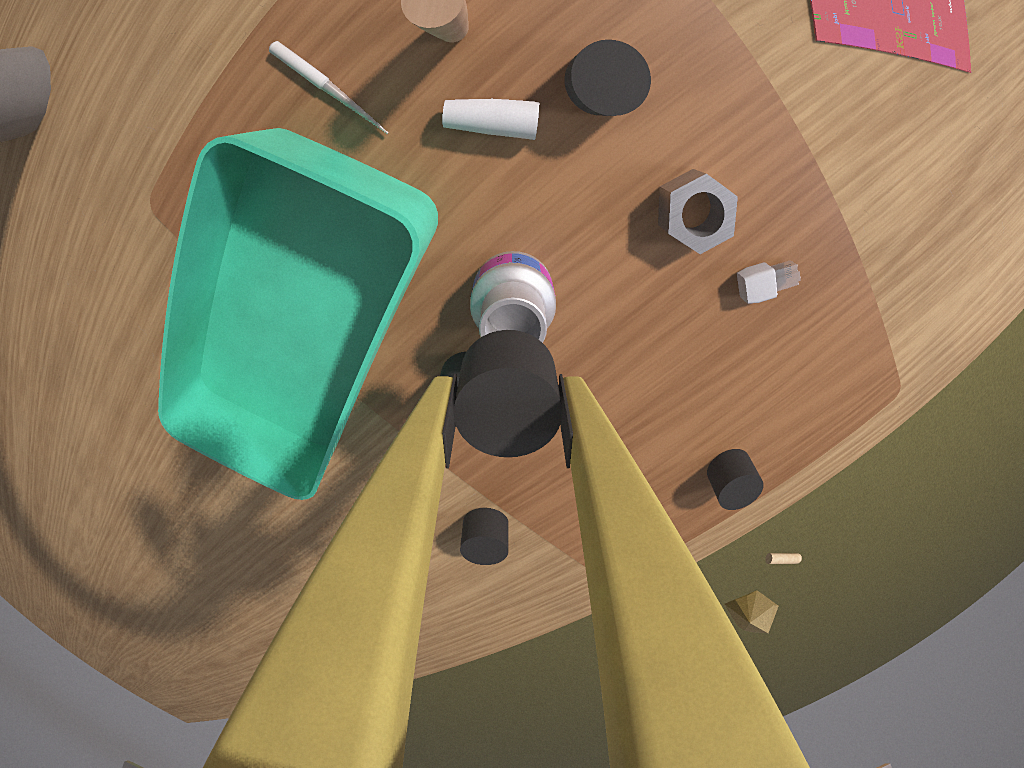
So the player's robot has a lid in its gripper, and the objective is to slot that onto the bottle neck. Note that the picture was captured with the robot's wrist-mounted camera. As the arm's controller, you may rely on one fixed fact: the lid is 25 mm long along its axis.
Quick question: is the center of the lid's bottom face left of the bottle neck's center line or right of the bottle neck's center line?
Left
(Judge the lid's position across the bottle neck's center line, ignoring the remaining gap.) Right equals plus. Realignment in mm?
1.5 mm
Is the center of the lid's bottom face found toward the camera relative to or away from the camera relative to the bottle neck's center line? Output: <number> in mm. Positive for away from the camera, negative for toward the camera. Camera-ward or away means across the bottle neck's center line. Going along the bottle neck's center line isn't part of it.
-0.8
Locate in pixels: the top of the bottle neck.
(512, 329)
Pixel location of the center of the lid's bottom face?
(508, 372)
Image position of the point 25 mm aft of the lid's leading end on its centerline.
(507, 415)
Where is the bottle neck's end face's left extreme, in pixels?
(480, 329)
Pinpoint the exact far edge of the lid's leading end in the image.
(507, 411)
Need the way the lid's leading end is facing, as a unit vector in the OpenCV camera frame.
[0.00, -0.51, 0.86]
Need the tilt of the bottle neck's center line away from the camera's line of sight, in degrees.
26 deg
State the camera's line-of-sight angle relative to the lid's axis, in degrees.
30 deg
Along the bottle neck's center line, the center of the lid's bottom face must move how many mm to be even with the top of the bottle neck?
34.1 mm
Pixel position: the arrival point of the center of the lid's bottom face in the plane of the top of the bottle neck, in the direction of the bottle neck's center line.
(509, 327)
